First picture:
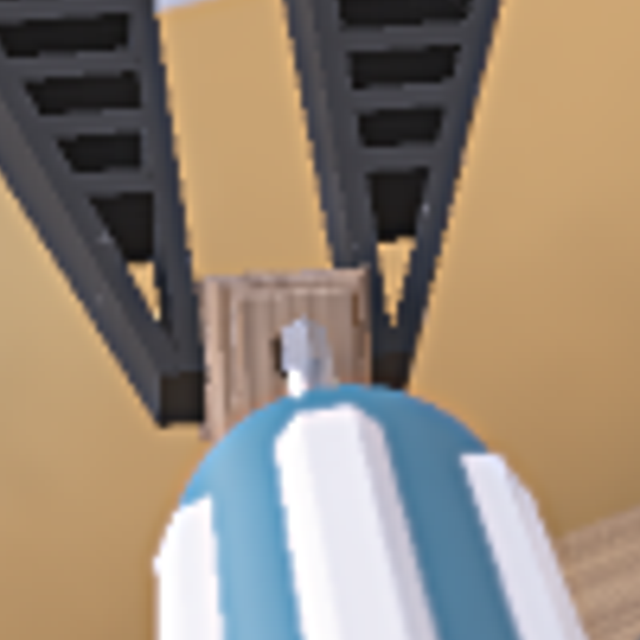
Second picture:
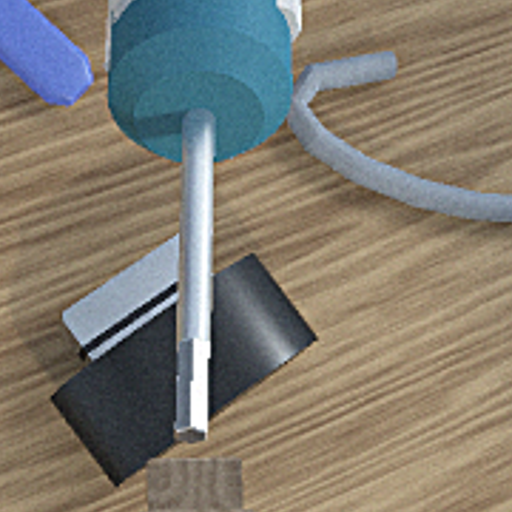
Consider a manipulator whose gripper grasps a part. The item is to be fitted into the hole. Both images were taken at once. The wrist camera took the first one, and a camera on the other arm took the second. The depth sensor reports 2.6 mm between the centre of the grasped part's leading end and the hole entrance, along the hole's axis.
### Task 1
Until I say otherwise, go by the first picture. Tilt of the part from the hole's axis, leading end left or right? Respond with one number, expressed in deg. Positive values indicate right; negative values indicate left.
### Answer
2
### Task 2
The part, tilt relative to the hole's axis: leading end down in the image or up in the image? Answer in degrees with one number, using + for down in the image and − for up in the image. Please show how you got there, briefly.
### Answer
Leading end at (303, 339)
50 mm back along its center line: (356, 605)
If it were straight, that would be at (402, 329)
The difference has a component of 277.2 px down in the image
At about 18.5 px/mm, that's 277.2 / 18.5 = 15.0 mm
Its rear end leans asin(15.0 / 50) = 17° that way, so its leading end points up in the image
=> -17
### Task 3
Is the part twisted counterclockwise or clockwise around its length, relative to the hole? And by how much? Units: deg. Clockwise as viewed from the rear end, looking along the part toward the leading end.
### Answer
Unclear from this view: probably between 12° clockwise and 20° counterclockwise. A closer look or another angle would help.
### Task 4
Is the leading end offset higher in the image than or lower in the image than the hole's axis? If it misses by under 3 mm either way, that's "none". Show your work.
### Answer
Leading end at (303, 339), hole at (299, 356)
Gap along the axis ≈ 2.6 mm
Pushed straight in, it lands at (300, 339)
Its miss has a component of 16.4 px up in the image
Scale that way ≈ 14.06 px/mm
Offset = 16.4 / 14.06 = 1.2 mm
=> none
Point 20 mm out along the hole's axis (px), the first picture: (331, 354)
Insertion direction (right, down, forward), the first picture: [-0.07, -0.13, 0.99]
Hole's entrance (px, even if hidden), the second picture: (192, 465)
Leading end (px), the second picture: (190, 436)
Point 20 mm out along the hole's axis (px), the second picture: (186, 265)
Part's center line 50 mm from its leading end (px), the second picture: (200, 42)
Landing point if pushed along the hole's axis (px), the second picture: (191, 463)
